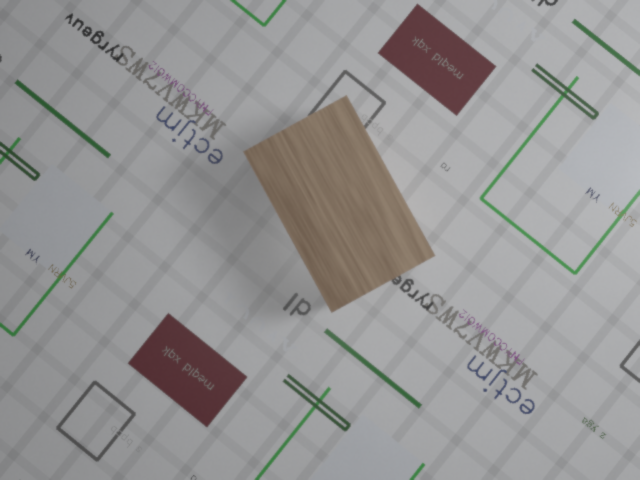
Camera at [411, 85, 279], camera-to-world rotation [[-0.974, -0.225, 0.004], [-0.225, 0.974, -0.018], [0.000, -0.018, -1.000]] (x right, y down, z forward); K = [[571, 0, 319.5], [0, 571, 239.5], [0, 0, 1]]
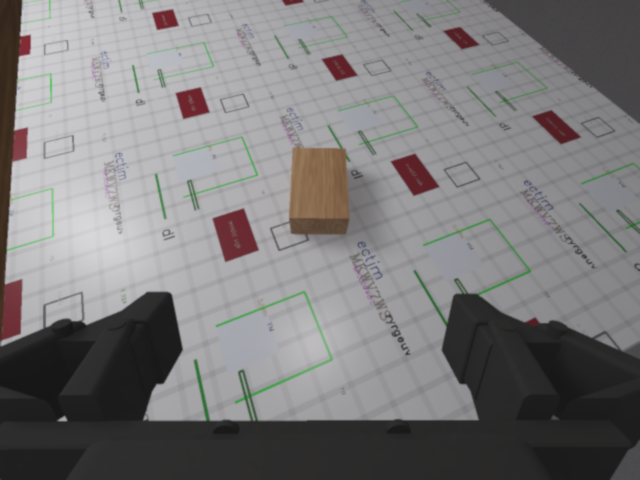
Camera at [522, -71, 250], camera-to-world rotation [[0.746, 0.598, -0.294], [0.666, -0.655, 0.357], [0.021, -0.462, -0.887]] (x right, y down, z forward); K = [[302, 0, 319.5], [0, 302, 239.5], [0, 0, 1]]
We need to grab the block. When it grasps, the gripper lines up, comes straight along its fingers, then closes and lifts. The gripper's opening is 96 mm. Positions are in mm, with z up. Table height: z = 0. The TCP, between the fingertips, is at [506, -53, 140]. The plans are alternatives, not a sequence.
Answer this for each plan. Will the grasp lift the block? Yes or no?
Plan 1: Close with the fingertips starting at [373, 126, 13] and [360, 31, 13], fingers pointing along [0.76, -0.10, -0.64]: No
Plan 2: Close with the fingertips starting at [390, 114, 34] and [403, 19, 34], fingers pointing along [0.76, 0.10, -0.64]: No
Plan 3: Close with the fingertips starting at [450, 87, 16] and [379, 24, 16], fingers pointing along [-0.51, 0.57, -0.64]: Yes
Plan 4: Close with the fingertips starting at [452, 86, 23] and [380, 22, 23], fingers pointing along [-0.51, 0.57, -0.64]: Yes
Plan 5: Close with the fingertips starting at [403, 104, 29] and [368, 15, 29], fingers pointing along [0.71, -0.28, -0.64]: No
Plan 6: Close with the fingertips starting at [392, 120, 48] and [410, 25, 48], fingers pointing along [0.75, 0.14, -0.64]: No
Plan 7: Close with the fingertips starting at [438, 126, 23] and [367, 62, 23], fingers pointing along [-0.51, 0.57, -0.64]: Yes
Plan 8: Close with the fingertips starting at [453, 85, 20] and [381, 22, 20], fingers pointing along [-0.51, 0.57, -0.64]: Yes
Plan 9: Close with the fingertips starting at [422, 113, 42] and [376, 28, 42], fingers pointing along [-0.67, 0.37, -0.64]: No
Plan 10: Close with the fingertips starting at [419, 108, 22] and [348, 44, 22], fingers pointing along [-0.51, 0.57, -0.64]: Yes
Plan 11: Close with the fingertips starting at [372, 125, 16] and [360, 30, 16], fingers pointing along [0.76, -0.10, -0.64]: No
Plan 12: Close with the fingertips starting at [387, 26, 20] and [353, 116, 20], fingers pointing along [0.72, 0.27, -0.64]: No
